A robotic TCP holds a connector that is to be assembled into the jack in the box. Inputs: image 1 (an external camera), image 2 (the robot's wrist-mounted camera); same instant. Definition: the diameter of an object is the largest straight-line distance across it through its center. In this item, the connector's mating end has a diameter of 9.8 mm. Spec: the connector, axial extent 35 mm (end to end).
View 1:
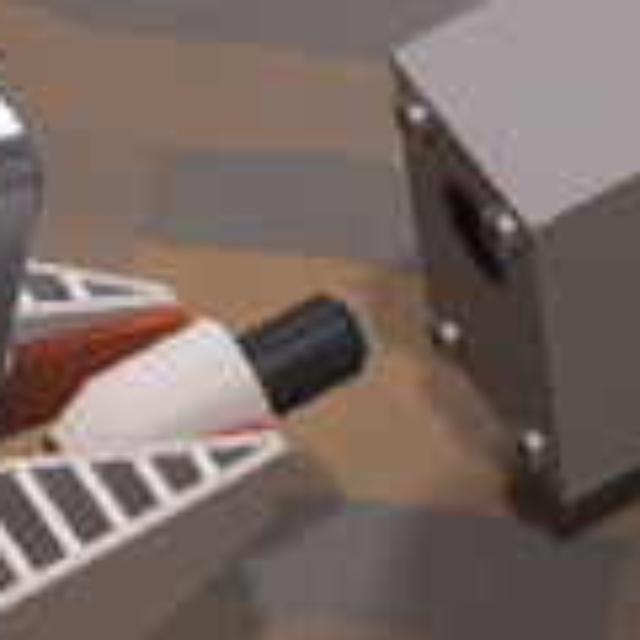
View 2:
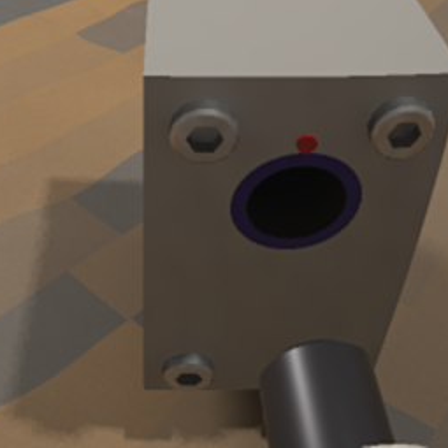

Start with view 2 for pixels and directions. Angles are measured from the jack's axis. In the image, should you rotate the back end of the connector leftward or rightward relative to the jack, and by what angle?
Leftward, 2°
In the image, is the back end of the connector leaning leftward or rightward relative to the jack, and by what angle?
Rightward, 2°
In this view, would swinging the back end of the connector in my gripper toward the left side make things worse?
No
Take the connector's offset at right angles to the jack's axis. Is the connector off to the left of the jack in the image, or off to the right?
It's off to the left.
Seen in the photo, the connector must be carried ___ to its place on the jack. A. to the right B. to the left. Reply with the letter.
A
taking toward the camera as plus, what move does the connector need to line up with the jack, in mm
+5 mm
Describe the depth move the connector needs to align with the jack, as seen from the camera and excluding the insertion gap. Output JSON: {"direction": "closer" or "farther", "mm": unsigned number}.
{"direction": "closer", "mm": 5}
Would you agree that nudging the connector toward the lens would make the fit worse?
No
